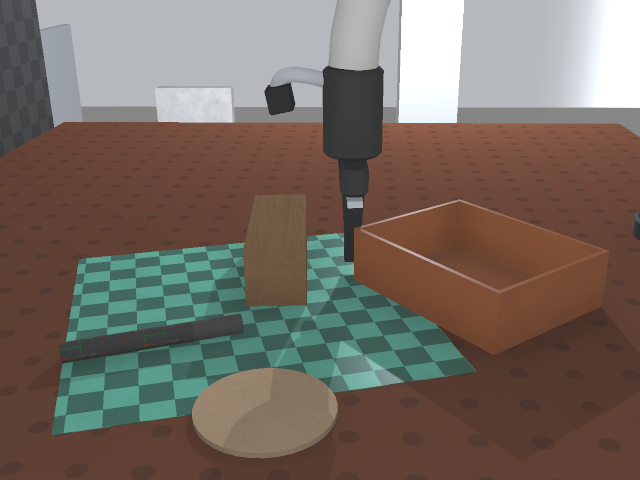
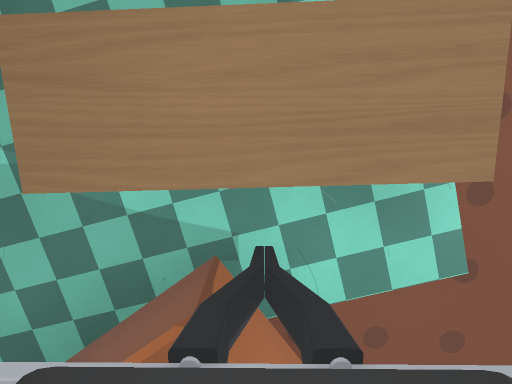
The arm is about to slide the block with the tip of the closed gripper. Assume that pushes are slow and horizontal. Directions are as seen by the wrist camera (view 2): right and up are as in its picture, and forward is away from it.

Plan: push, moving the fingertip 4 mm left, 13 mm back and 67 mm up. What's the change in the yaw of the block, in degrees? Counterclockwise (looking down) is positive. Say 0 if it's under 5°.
0

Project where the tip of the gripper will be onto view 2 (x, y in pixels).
(256, 115)

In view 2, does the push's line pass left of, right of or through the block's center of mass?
Through it

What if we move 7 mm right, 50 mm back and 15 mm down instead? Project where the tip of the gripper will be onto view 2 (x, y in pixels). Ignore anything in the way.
(290, 340)
